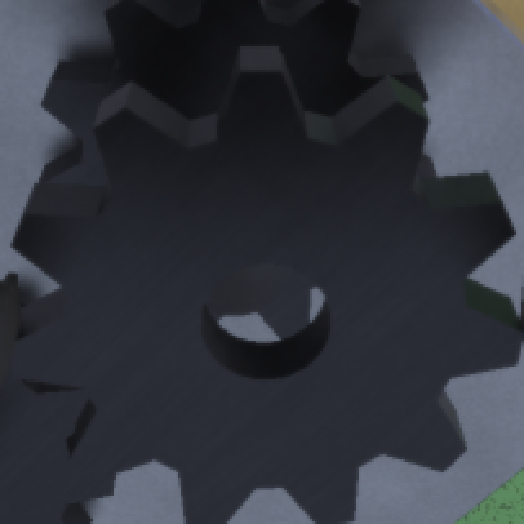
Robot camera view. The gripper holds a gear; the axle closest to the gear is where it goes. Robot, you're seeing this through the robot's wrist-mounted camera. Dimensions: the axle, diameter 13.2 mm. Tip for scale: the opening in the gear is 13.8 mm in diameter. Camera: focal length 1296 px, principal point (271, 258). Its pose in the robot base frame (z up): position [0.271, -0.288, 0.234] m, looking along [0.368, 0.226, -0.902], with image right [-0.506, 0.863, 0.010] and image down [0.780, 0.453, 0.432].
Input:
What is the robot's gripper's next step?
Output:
Move the gear 3.5 mm left. Then slide it straight on.
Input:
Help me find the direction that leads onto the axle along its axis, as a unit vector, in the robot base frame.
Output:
[0.00, 0.00, -1.00]
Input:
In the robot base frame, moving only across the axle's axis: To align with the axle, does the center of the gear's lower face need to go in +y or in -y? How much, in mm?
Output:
-y, 3.0 mm
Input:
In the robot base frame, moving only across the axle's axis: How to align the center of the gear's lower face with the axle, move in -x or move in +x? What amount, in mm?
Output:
+x, 1.9 mm
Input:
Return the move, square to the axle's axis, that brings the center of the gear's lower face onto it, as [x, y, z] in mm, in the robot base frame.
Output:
[1.9, -3.0, 0.0]
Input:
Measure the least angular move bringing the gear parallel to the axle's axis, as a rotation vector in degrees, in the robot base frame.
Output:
[1, 1, 0]
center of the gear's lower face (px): (264, 287)
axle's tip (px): (233, 266)
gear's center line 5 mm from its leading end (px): (265, 308)
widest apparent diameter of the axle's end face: 115 px
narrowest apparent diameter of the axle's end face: 102 px
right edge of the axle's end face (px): (290, 266)
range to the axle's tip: 14.9 cm
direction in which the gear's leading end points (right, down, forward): [-0.02, -0.43, 0.90]
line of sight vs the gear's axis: 27 degrees
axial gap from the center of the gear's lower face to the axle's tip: 5.8 mm
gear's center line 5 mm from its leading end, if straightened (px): (264, 308)
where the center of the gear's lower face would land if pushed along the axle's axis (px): (264, 264)
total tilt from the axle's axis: 1 degree
